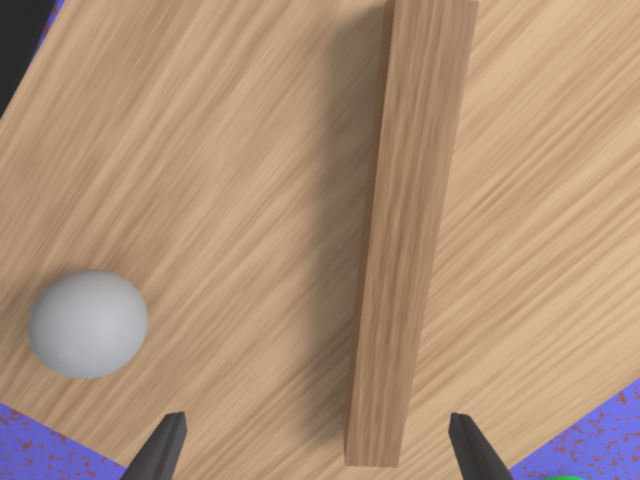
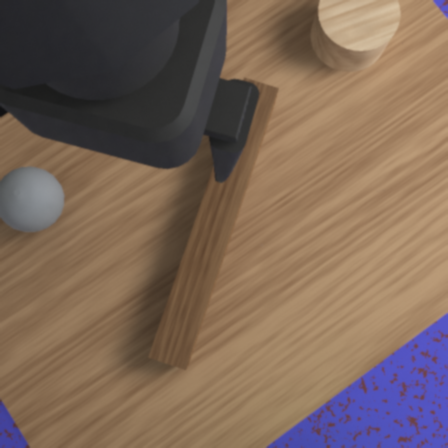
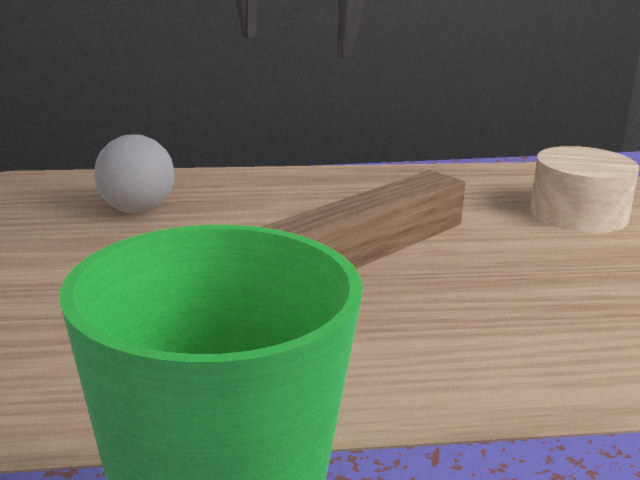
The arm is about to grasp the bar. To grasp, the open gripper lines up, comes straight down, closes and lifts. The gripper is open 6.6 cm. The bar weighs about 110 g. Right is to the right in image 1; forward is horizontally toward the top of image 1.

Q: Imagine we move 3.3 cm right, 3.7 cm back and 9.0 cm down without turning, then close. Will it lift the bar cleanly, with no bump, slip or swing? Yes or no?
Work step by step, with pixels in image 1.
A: Open fingertips: (319, 330) and (462, 331)
Their height above the table: 2.6 cm
Way in: clear.
The fingers overlap it by 0.3 cm from their tips.
Width at the pads: 2.8 cm
Once gripped, the pads press on it head-on.
Weight: about 110 g
Center of mass: (392, 270), 2.6 cm horizontally from the middle of where it's gripped
The pads can hold that.
Answer: Yes

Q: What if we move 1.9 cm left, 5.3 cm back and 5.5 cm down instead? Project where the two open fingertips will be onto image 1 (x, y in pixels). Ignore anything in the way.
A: (191, 413) and (353, 414)

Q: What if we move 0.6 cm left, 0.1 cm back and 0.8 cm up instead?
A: (152, 450) and (431, 451)

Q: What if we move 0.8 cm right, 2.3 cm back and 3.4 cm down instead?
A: (246, 395) and (440, 396)

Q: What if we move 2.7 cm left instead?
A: (79, 420) and (342, 421)

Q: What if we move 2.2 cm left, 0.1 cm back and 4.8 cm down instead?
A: (161, 316) and (351, 317)
